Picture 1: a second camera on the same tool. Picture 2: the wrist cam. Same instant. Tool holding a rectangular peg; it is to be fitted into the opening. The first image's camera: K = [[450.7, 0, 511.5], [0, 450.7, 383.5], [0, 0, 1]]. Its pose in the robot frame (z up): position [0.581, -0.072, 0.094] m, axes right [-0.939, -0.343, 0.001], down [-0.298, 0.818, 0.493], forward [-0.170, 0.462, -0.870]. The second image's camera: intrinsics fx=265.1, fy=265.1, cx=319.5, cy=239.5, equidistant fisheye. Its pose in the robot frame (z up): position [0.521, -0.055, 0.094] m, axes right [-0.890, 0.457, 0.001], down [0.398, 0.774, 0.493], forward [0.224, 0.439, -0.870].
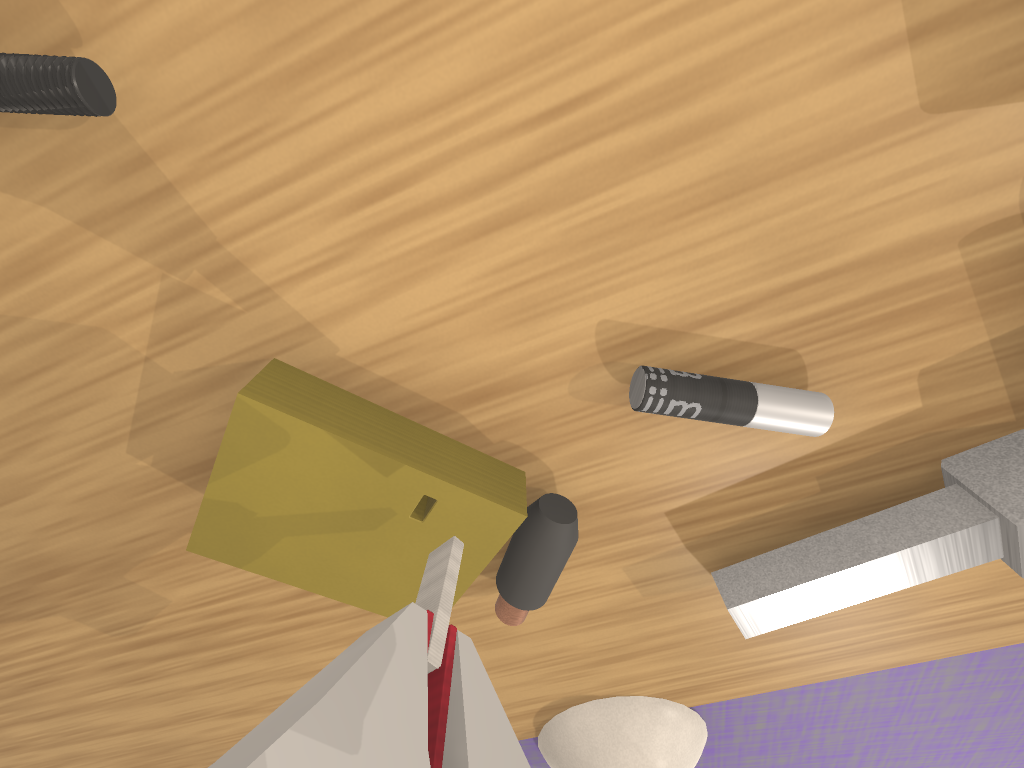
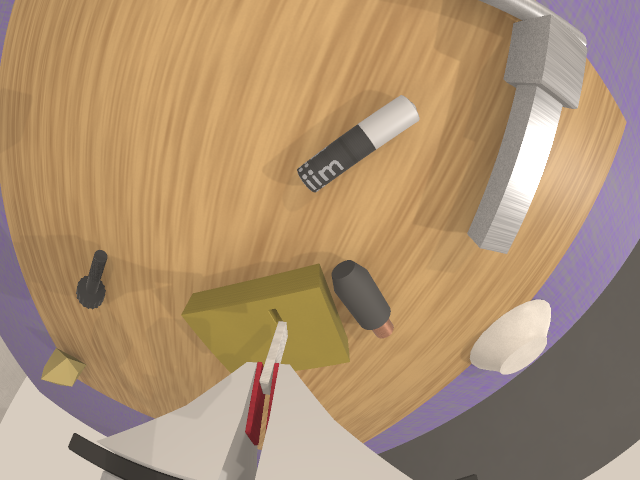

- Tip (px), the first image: (446, 547)
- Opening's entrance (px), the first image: (422, 509)
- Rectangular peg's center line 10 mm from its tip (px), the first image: (438, 585)
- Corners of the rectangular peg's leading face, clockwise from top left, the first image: (430, 552), (454, 535), (463, 542), (439, 559)
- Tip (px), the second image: (283, 328)
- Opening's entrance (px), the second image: (275, 316)
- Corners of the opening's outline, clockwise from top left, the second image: (268, 310), (275, 309), (282, 321), (275, 323)
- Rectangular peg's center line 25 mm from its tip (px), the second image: (267, 382)
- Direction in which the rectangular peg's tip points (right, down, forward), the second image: [0.11, -0.45, 0.89]
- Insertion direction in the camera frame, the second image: [0.00, -0.49, 0.87]
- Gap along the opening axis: 10.9 mm
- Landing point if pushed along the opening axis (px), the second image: (286, 308)
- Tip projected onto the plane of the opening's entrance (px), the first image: (452, 510)

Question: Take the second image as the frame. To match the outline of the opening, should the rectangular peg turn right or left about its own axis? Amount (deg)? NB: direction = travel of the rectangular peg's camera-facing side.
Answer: Left, 17°

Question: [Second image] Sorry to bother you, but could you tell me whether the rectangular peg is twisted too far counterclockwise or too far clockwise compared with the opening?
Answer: Clockwise

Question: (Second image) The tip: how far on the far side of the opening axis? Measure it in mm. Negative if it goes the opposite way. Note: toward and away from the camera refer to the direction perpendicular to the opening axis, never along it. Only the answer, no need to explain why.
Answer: -5.8

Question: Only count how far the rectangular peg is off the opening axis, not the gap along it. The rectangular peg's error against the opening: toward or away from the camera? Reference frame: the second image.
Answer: Toward

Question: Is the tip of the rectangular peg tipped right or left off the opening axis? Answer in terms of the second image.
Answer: Right

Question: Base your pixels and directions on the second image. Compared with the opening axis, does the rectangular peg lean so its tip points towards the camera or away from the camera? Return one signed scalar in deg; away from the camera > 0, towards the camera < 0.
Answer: 1

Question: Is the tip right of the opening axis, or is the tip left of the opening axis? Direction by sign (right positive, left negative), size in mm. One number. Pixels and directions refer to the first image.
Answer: 6.9

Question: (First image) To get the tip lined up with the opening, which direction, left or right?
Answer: Left
